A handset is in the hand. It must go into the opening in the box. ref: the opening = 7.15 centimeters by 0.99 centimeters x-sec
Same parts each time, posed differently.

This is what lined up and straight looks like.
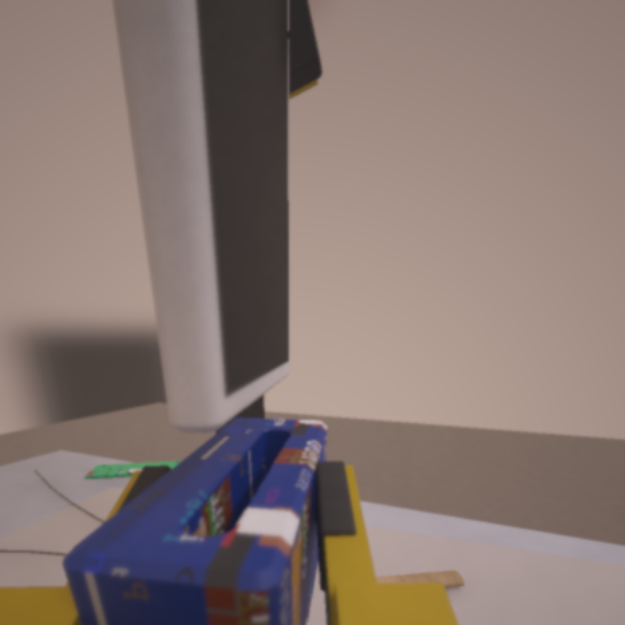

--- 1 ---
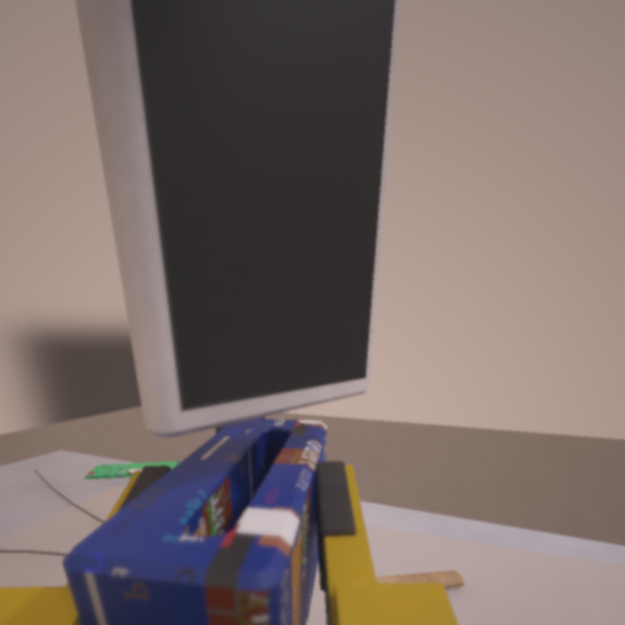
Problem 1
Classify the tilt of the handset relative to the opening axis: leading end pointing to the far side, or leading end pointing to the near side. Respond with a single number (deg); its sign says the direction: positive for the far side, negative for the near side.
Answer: 0
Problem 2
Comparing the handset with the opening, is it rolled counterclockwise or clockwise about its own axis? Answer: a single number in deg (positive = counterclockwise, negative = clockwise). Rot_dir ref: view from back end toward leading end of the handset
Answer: -35

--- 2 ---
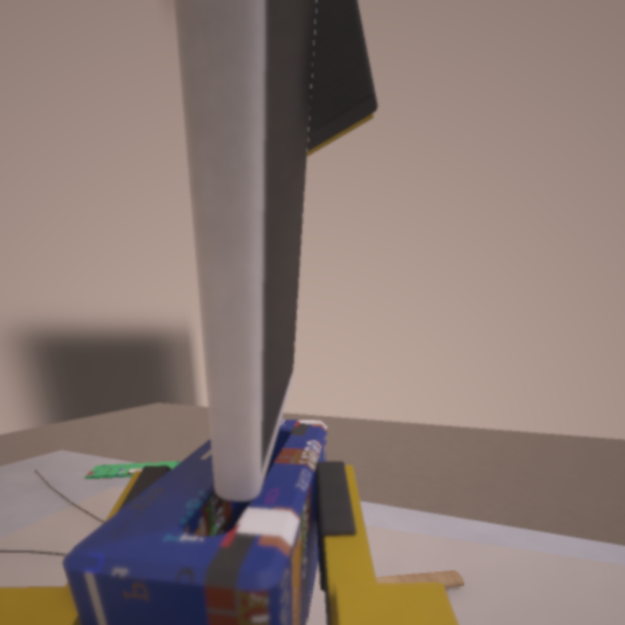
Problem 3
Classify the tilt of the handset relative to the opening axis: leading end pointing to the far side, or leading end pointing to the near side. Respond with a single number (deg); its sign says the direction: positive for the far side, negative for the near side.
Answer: 13
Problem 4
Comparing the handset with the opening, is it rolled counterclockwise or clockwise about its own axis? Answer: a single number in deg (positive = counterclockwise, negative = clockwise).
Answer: 3

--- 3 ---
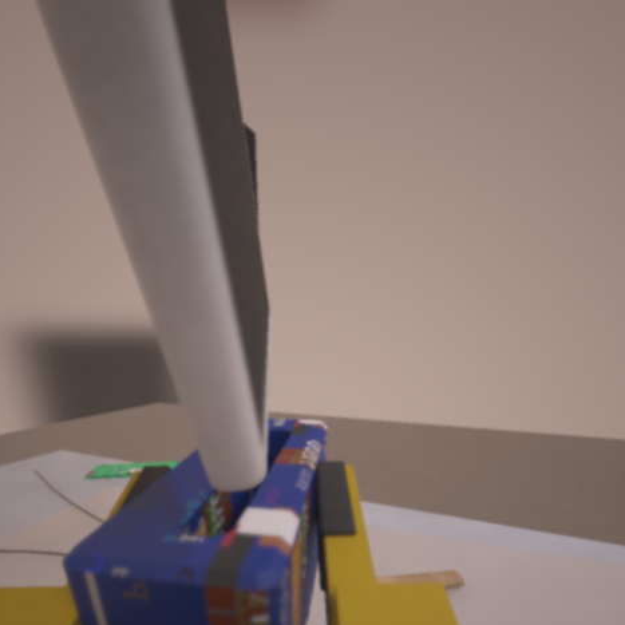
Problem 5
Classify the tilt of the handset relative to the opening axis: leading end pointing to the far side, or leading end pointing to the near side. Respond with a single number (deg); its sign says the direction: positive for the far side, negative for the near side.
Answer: 20
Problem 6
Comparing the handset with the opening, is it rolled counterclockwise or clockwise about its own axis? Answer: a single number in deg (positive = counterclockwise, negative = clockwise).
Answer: 10

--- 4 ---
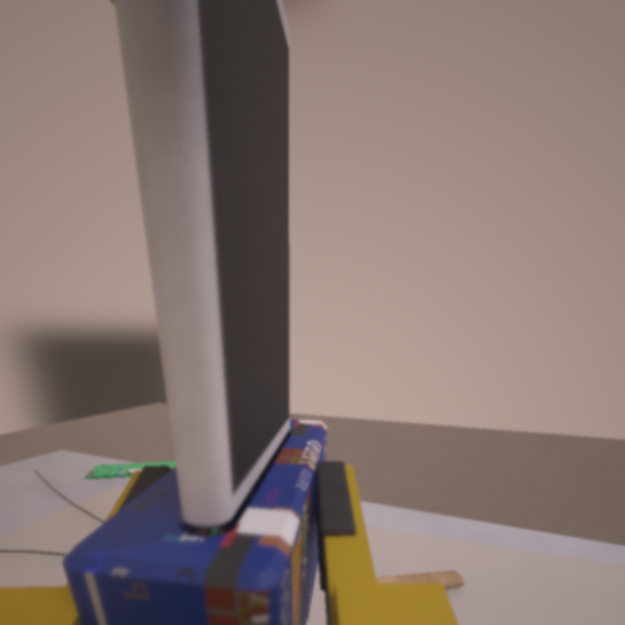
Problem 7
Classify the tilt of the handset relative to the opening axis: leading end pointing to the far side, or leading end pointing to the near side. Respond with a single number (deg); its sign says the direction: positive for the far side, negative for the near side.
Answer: 0
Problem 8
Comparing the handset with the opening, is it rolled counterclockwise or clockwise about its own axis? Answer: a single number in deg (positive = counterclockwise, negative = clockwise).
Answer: 0
